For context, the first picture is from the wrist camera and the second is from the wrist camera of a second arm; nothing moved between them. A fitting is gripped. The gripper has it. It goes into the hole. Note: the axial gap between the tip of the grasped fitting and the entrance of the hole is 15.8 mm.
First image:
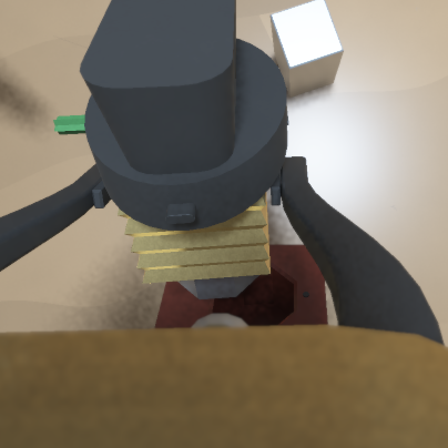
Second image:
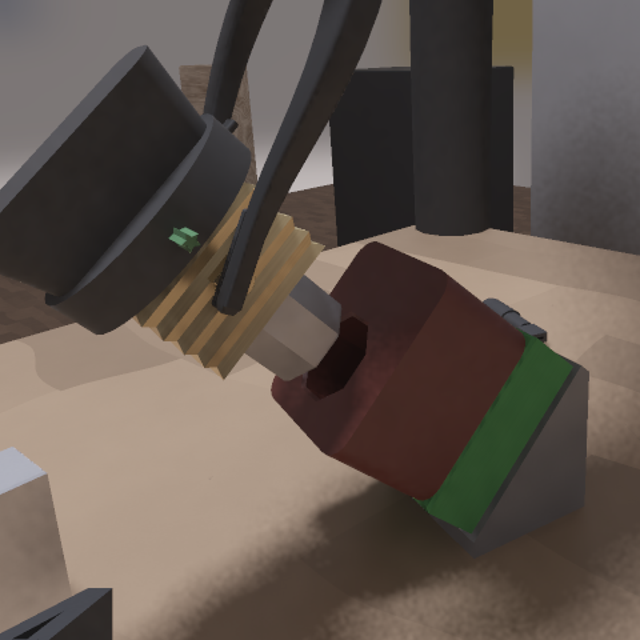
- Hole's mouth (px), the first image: (254, 295)
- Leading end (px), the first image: (219, 263)
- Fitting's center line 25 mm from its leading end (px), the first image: (209, 204)
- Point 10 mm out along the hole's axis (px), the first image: (252, 274)
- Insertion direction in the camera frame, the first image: [-0.01, 0.80, 0.60]
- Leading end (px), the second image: (307, 339)
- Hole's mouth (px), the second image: (334, 355)
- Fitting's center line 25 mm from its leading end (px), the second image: (240, 288)
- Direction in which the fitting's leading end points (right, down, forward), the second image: [0.60, 0.59, 0.54]
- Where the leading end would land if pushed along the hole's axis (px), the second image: (348, 364)
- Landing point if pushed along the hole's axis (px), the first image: (224, 298)
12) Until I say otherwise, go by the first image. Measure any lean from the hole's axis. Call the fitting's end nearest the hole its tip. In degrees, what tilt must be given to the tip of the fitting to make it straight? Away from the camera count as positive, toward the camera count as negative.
-5°
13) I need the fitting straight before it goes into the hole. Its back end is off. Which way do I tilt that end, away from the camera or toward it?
Away from the camera.
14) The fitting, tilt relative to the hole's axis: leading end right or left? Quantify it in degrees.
1 degree right
